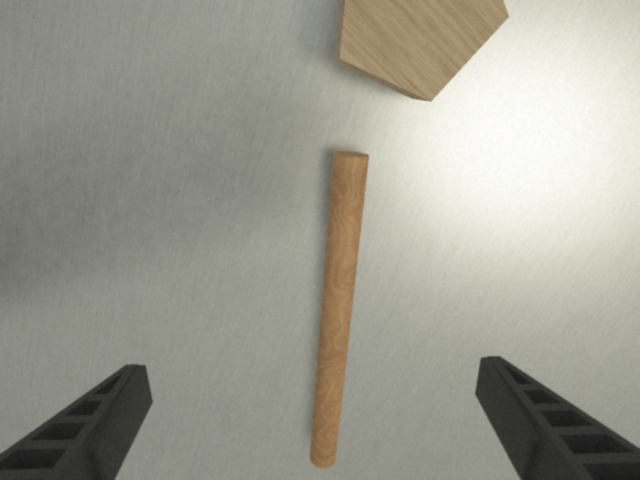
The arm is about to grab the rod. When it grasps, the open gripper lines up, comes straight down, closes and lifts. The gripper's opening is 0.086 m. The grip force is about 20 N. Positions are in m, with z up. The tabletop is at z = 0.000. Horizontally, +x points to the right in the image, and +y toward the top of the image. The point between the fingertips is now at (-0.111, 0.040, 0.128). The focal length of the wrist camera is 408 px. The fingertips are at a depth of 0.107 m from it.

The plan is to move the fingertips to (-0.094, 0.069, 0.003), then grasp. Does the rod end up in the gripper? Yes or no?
Yes
